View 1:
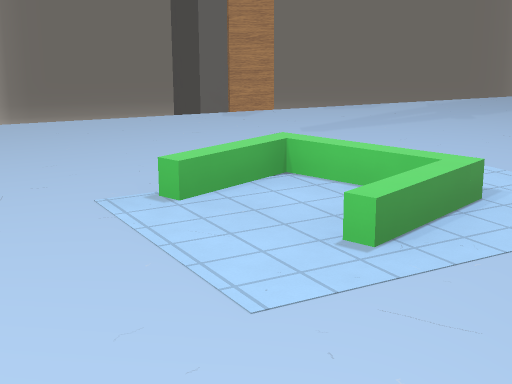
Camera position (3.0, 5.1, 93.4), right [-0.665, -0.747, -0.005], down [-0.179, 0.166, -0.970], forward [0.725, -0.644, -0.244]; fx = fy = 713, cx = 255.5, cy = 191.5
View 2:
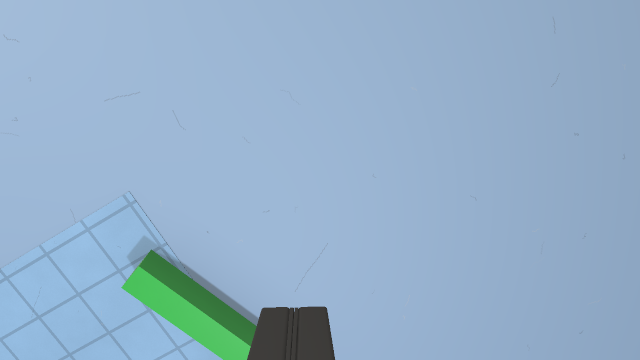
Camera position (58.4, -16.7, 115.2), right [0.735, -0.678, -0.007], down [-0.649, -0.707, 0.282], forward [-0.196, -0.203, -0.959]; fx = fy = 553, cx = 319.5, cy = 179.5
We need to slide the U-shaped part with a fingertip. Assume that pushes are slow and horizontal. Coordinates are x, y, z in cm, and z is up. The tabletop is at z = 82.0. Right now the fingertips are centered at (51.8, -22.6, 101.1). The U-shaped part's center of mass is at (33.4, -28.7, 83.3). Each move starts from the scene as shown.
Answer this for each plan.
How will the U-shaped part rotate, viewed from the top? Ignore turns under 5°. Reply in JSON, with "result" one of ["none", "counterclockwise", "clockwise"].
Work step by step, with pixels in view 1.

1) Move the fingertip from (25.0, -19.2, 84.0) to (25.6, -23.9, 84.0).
Center of mass: (335, 172)
Path: (331, 215) to (383, 196)
Looking along the push, its line passes 7.1 cm right of the center of mass.
Pushing on the right turns it counterclockwise.
Answer: {"result": "counterclockwise"}

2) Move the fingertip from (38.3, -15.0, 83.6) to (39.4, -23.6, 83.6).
Center of mass: (335, 172)
Path: (109, 189) to (214, 165)
Looking along the push, its line passes 6.7 cm left of the center of mass.
Pushing on the left turns it clockwise.
Answer: {"result": "clockwise"}

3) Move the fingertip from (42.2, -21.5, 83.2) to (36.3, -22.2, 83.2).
Center of mass: (335, 172)
Path: (164, 169) to (228, 182)
Looking along the push, its line passes 6.1 cm right of the center of mass.
Pushing on the right turns it counterclockwise.
Answer: {"result": "counterclockwise"}
